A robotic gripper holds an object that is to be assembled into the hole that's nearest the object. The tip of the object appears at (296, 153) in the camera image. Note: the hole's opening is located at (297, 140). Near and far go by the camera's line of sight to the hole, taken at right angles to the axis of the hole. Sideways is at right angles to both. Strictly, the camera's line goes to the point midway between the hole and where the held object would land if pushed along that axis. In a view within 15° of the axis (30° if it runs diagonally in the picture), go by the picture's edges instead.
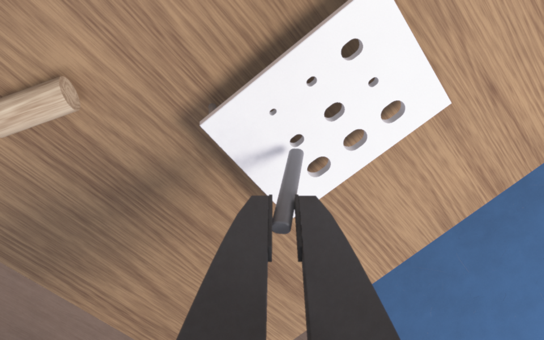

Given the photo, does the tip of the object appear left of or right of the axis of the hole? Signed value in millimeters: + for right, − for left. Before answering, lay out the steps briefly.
Tip at (296, 153), hole at (297, 140)
Gap along the axis ≈ 13.0 mm
Pushed straight in, it lands at (291, 143)
Its miss has a component of 5.7 px left
Scale that way ≈ 1.75 px/mm
Offset = 5.7 / 1.75 = 3.3 mm
So: -3.3
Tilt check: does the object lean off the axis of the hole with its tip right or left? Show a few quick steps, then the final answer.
Tip at (296, 153)
50 mm back along its center line: (286, 201)
If it were straight, that would be at (318, 201)
The difference has a component of 29.1 px left
At about 2.24 px/mm, that's 29.1 / 2.24 = 13.0 mm
Its back end leans asin(13.0 / 50) = 15° that way, so its tip points right
So: right
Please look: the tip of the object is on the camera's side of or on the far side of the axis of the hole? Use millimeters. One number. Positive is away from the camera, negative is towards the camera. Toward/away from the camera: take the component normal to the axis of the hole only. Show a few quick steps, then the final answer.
Tip at (296, 153), hole at (297, 140)
Gap along the axis ≈ 13.0 mm
Pushed straight in, it lands at (291, 143)
Its miss has a component of 0.2 px away from the camera
Scale that way ≈ 1.56 px/mm
Offset = 0.2 / 1.56 = 0.1 mm
So: 0.1
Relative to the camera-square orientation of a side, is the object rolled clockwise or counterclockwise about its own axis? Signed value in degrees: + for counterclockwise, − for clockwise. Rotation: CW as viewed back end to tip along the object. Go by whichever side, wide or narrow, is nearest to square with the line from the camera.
9
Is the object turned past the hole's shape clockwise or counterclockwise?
clockwise
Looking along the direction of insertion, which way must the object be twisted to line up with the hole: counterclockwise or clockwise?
counterclockwise
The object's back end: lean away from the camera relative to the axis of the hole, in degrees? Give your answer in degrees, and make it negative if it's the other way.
-7
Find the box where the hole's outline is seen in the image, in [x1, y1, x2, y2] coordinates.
[289, 134, 304, 147]
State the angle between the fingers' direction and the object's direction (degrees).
8°
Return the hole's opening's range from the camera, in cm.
24.5 cm
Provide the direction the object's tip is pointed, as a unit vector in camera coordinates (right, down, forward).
[0.13, -0.47, 0.87]
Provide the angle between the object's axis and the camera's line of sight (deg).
26°
